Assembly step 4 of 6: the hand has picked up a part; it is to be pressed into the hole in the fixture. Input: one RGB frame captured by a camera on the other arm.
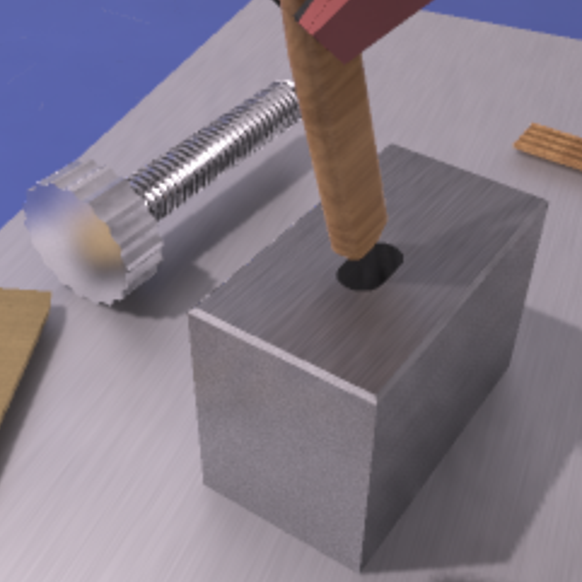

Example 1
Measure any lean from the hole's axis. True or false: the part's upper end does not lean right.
true
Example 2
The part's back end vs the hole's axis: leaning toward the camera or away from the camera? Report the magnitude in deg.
Toward, 8 deg
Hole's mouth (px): x=370, y=266
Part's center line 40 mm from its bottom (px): x=330, y=80
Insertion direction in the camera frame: [-0.05, 0.74, 0.67]
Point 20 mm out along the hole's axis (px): x=377, y=185
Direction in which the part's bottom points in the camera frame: [0.15, 0.65, 0.75]
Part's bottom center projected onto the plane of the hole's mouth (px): x=361, y=262
